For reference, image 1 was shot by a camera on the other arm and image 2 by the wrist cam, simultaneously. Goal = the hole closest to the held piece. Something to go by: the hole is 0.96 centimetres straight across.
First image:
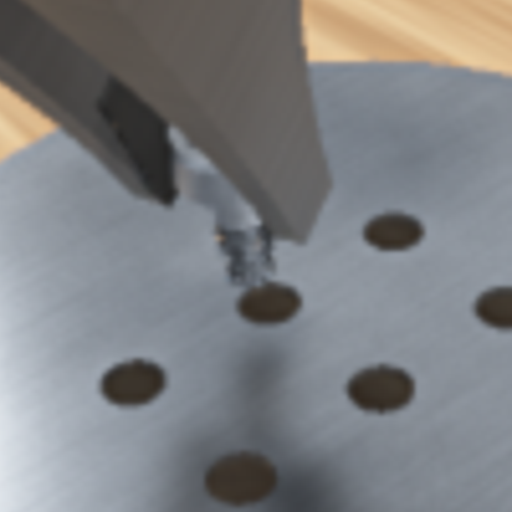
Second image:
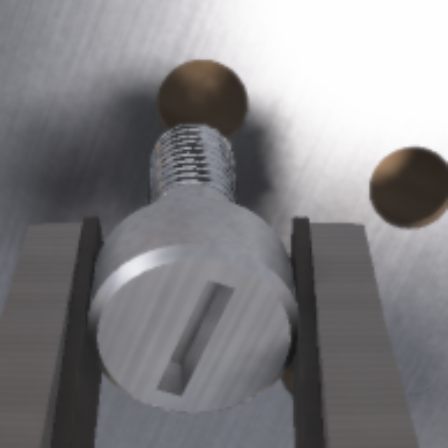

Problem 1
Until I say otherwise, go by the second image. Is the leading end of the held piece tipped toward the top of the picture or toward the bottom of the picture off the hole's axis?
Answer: up
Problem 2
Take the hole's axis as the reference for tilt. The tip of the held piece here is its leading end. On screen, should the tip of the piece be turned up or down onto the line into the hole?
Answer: down
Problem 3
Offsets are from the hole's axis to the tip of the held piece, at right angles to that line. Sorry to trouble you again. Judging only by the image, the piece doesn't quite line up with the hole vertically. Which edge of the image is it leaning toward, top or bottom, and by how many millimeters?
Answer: Bottom, 3.3 mm
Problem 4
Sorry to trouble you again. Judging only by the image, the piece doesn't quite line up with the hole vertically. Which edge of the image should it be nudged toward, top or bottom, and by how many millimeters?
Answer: Top, 3.3 mm
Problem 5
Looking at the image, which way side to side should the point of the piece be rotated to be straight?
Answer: Right
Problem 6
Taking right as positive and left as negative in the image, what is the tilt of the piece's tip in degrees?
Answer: -3°
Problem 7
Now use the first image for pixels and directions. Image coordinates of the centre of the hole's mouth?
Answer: (269, 303)
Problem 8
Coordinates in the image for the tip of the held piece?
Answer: (249, 268)
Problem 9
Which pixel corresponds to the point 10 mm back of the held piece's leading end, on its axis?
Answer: (240, 221)
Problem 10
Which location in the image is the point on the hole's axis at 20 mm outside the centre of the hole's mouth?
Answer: (259, 193)
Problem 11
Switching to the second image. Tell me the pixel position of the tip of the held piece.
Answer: (192, 158)
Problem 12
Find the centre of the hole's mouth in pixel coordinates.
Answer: (202, 104)
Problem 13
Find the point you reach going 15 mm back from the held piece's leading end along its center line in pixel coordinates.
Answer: (192, 240)
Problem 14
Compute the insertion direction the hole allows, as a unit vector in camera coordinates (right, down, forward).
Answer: [0.00, -0.39, 0.92]
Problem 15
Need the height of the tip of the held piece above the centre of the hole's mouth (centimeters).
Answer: 0.89 cm
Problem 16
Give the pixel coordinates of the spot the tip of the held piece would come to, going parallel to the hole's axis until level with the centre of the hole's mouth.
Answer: (196, 134)
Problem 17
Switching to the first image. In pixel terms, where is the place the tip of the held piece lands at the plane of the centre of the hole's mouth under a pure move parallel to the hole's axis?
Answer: (254, 315)
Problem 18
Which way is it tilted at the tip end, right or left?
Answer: right
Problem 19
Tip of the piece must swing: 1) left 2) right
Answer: 1
